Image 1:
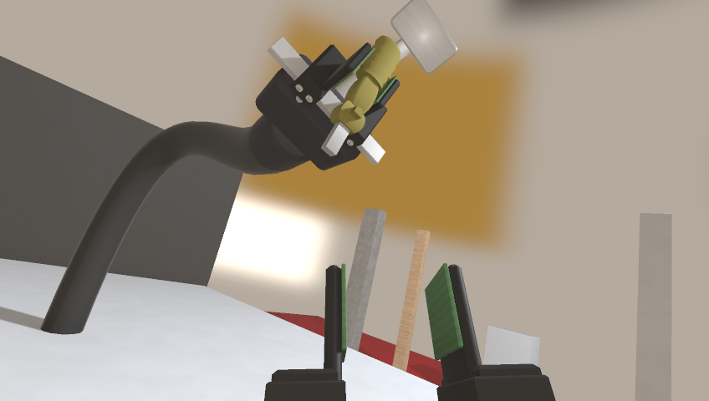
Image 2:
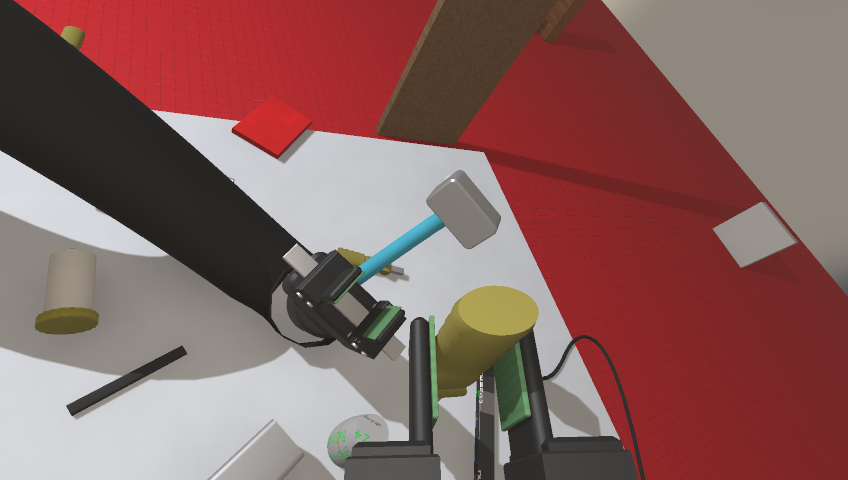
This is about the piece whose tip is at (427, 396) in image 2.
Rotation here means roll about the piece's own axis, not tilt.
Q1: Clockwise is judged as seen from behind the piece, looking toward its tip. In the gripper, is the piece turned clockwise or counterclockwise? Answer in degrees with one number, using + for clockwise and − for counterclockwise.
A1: -5
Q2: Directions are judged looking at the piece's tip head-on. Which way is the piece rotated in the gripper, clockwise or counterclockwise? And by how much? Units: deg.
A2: 5° clockwise
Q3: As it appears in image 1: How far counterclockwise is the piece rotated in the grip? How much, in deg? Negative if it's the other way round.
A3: -5
